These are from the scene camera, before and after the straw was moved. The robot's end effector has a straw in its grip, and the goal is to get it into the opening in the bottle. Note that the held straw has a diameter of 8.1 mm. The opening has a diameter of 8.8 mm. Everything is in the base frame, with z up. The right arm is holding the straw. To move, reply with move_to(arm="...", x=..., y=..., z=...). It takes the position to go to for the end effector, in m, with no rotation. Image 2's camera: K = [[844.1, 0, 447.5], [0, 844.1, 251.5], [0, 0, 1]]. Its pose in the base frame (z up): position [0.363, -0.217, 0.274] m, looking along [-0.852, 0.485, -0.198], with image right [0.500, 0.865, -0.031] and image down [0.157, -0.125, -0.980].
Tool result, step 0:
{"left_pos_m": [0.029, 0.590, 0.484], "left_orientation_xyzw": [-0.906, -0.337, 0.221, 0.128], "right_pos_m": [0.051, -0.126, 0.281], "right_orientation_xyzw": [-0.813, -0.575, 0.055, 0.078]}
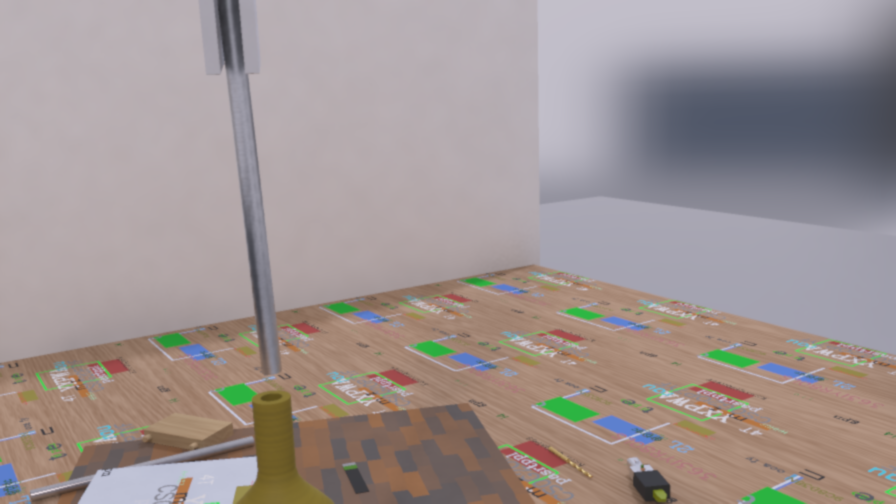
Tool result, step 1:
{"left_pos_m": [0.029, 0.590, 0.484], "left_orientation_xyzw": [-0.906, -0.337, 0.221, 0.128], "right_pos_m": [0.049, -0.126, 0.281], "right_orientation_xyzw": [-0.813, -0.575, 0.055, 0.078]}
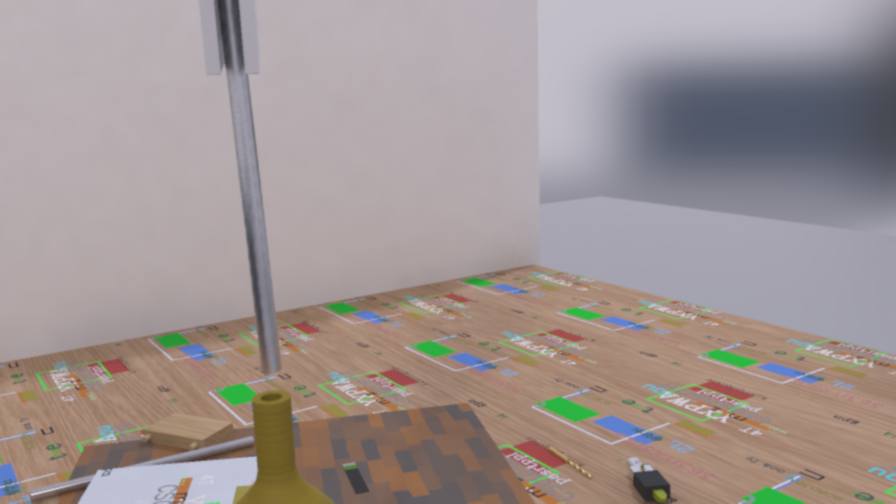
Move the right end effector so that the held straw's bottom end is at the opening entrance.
move_to(arm="right", x=0.048, y=-0.127, z=0.269)

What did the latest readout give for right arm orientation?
[-0.813, -0.575, 0.055, 0.078]
